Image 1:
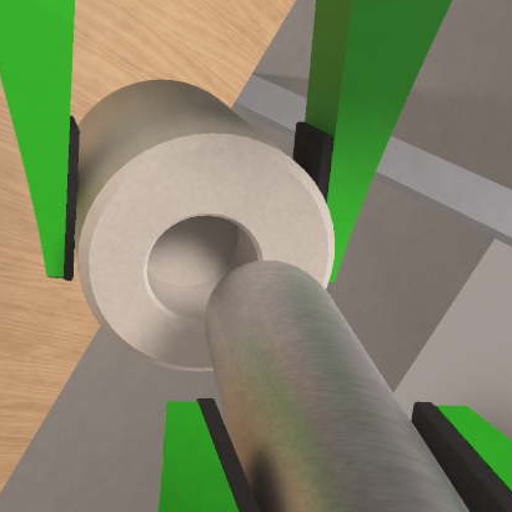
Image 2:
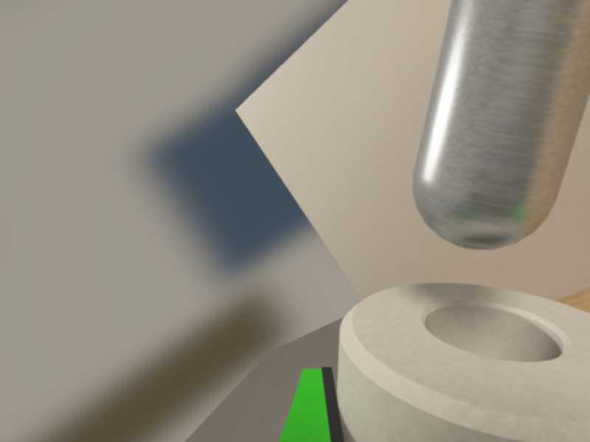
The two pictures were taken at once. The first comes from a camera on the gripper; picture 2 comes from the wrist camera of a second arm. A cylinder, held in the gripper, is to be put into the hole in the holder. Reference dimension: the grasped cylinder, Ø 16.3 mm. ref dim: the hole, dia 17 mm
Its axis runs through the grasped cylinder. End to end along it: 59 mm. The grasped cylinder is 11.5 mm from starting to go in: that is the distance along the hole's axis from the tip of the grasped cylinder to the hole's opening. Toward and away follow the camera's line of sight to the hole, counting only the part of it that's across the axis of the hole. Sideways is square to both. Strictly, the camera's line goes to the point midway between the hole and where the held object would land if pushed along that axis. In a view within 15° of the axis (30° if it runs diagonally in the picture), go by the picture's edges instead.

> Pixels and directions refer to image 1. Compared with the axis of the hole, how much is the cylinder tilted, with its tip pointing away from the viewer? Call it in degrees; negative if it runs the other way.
+7
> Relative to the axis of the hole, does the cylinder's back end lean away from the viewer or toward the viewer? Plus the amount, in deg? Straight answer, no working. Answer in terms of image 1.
toward, 7°
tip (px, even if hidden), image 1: [259, 299]
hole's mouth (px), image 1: [203, 269]
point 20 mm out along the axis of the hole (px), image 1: [239, 335]
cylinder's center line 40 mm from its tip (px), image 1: [338, 488]
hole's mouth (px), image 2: [491, 326]
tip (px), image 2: [464, 245]
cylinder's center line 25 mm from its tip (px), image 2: [520, 34]
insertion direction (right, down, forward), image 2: [-0.01, 0.98, 0.22]
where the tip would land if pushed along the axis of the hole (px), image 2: [455, 329]
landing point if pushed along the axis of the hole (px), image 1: [237, 264]
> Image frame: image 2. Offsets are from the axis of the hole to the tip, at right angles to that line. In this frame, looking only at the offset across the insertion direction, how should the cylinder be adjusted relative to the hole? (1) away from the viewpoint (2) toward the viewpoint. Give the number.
1
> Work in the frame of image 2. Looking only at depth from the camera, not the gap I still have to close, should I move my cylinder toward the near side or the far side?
Toward the far side.
